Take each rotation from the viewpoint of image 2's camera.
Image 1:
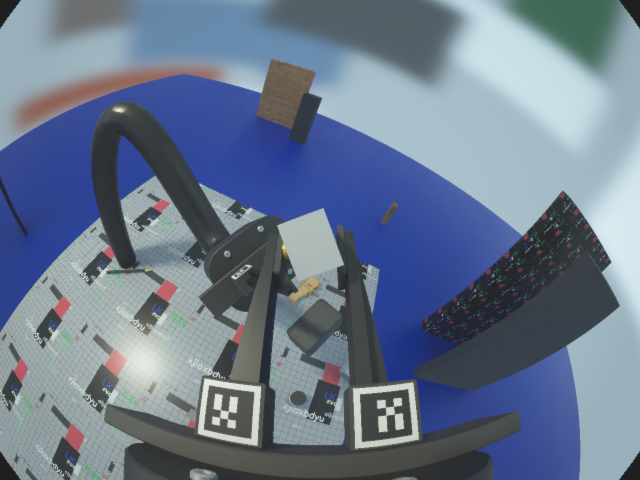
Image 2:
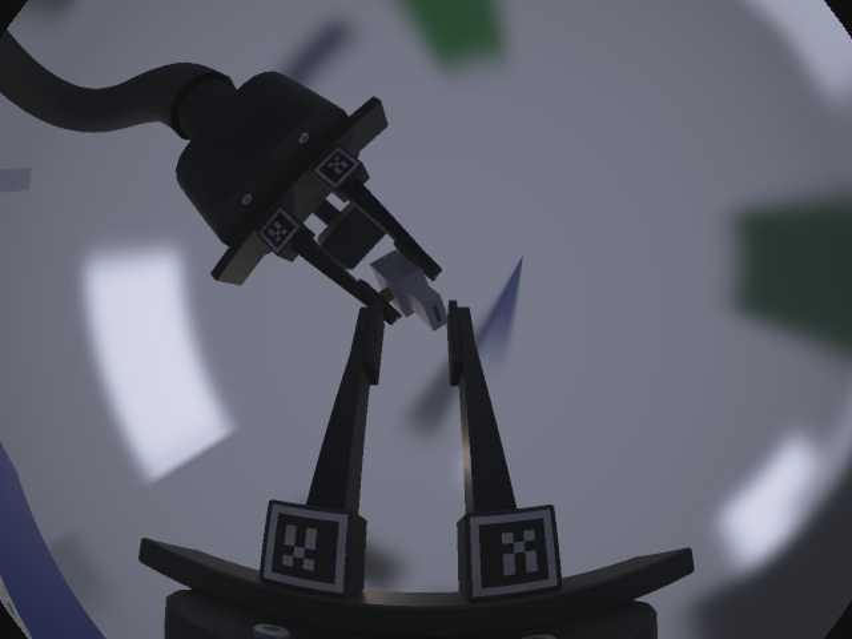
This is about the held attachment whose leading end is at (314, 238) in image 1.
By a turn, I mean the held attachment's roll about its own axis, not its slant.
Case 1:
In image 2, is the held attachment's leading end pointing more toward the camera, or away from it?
toward
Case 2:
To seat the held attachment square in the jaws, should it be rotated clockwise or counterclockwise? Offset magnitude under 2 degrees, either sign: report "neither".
counterclockwise
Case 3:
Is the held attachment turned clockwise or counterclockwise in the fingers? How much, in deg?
clockwise, 20.2 degrees
